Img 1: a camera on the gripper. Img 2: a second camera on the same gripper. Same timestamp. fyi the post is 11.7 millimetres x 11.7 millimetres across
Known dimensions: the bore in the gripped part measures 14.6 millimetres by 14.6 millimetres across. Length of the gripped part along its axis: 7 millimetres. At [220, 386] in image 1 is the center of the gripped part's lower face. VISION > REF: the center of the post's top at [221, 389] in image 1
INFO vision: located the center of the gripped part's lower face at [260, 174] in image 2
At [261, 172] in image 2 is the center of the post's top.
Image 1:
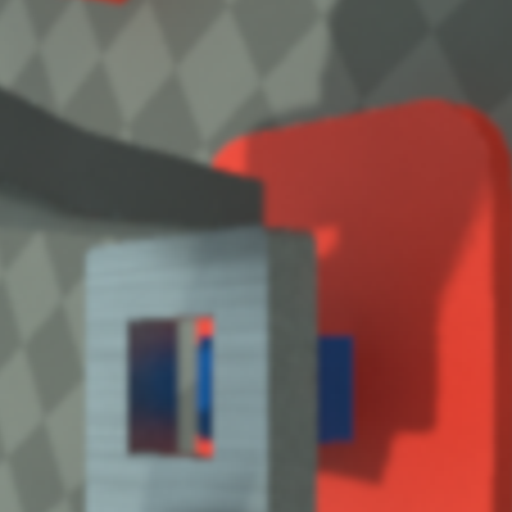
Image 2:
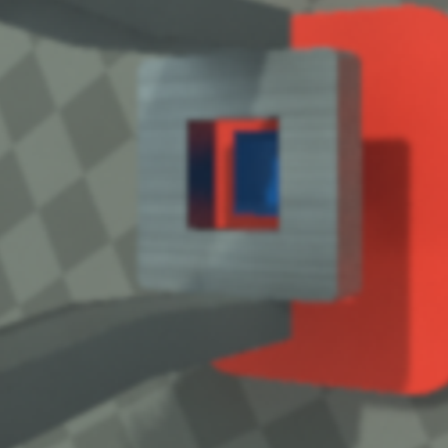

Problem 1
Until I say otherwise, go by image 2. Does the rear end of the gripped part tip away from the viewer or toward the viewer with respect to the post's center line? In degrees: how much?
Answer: 0°
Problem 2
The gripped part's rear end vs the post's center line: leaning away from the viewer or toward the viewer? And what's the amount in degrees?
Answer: 0°
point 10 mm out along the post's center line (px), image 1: [145, 389]
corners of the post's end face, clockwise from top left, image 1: [197, 350], [247, 348], [247, 429], [197, 427]
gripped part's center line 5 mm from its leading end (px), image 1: [183, 386]
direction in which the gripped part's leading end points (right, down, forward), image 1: [0.80, 0.00, 0.60]
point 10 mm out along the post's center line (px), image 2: [218, 172]
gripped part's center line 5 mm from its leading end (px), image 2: [239, 174]
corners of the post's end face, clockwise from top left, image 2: [235, 141], [288, 140], [288, 204], [235, 204]
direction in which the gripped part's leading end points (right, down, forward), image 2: [0.58, 0.00, 0.82]
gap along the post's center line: 0.2 mm
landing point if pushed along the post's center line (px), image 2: [261, 174]
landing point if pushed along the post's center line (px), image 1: [221, 386]
